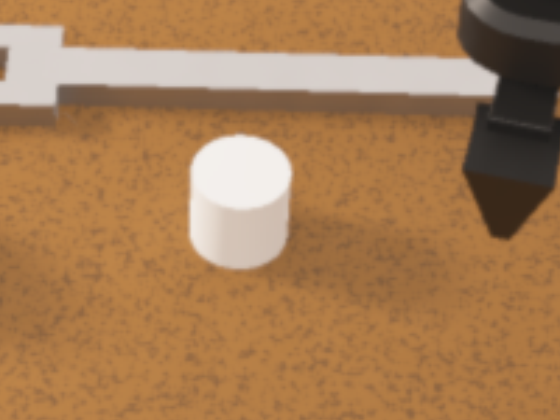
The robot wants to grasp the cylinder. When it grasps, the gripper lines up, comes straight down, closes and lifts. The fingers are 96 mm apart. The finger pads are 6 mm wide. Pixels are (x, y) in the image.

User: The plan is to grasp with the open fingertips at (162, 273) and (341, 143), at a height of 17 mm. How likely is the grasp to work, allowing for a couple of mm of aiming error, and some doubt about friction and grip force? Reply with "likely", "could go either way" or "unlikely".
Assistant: likely
